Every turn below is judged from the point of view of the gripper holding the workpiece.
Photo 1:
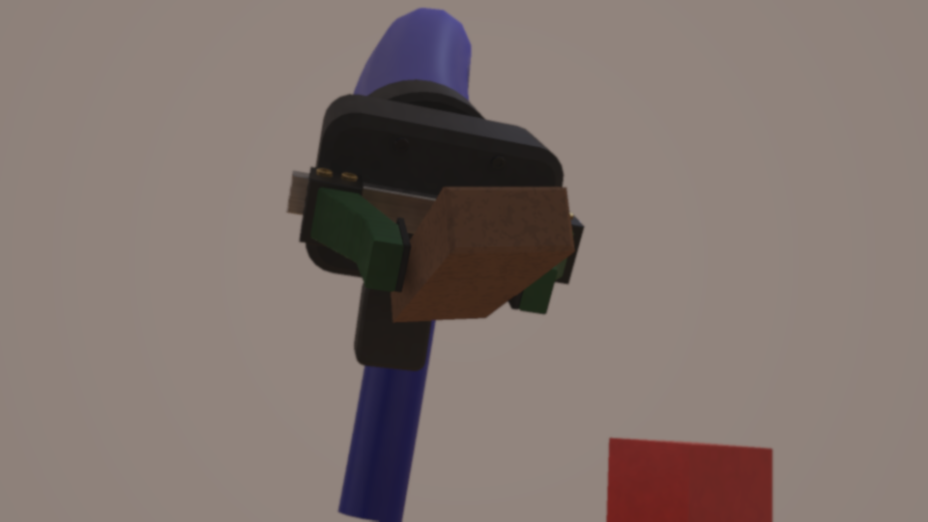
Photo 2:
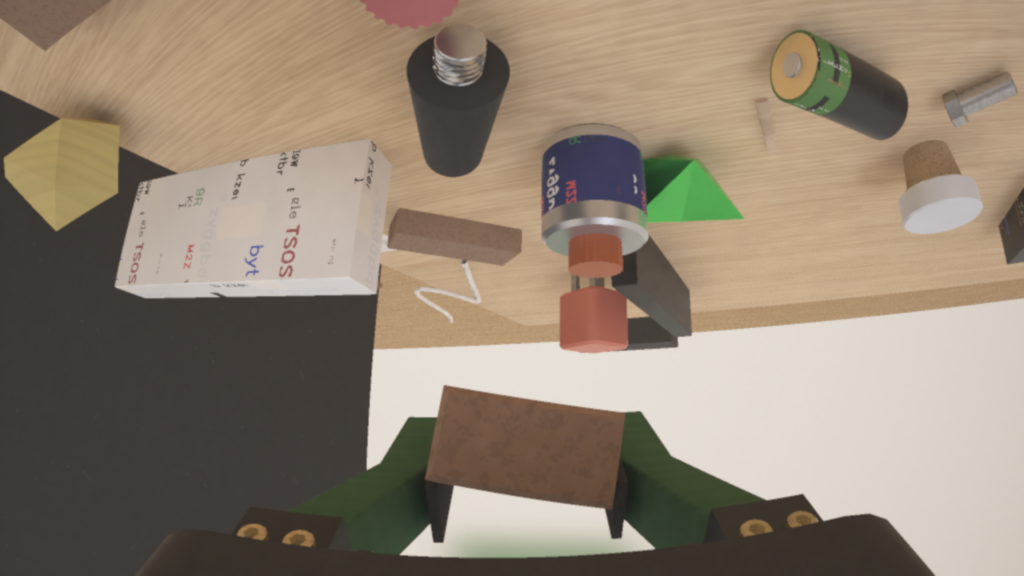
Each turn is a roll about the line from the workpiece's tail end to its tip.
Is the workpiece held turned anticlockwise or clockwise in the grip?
clockwise
